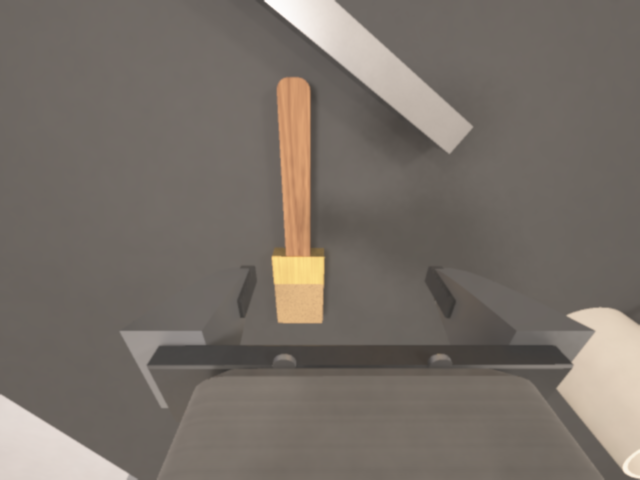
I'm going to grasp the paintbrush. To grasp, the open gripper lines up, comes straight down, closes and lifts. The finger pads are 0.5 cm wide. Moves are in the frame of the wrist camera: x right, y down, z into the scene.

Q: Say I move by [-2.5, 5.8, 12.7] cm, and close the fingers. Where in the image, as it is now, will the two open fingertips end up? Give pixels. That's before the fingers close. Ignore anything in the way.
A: [263, 318] and [340, 318]

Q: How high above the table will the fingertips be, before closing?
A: 0.8 cm

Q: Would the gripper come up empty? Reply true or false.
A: false

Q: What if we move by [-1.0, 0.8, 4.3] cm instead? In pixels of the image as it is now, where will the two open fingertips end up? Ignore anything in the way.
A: [257, 277] and [377, 278]

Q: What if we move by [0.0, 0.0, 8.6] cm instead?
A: [285, 258] and [378, 258]

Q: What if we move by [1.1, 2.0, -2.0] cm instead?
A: [274, 342] and [482, 342]

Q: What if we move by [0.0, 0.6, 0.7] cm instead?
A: [260, 285] and [418, 285]
